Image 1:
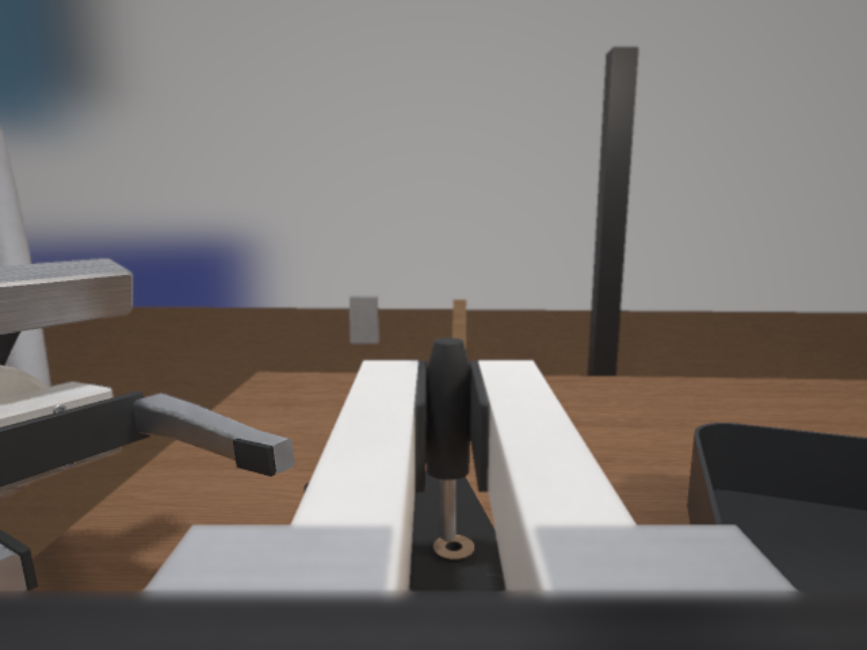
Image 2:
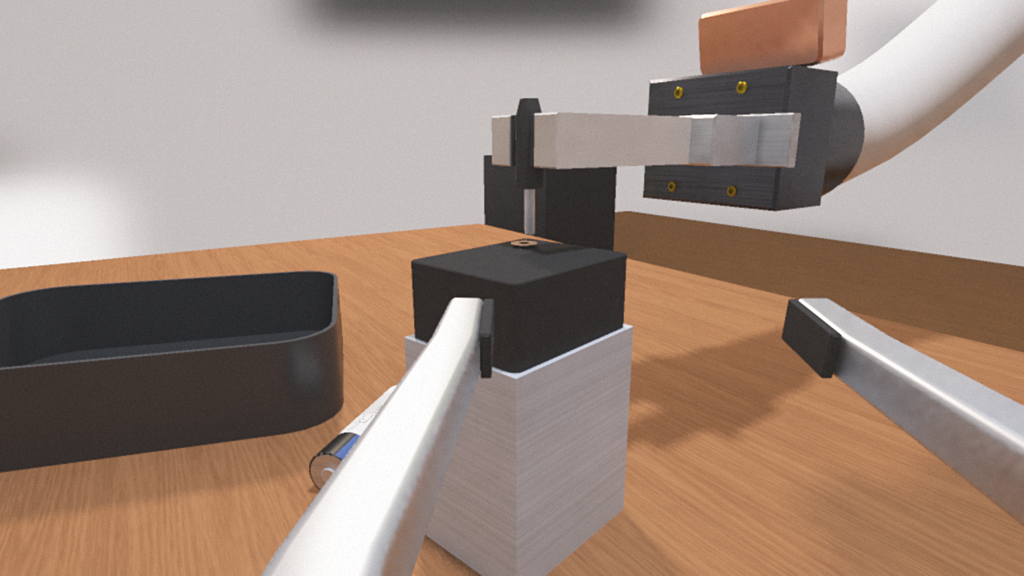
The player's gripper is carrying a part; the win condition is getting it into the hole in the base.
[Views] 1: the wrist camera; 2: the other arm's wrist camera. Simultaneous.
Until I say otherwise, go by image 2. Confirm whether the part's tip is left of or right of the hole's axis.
right

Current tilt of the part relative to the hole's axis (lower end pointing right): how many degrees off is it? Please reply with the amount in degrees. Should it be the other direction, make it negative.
+1
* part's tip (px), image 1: (447,538)
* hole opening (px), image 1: (453,546)
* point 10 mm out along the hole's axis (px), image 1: (454,510)
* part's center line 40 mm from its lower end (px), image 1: (448,382)
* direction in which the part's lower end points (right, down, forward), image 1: [0.00, 0.98, 0.19]
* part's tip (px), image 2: (529,234)
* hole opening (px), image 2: (524,243)
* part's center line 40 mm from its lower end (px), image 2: (529,126)
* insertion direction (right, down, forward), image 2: [0.00, 0.97, 0.25]
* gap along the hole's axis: 3.3 mm
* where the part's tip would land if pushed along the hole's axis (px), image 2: (529,243)
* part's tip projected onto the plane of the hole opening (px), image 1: (447,550)
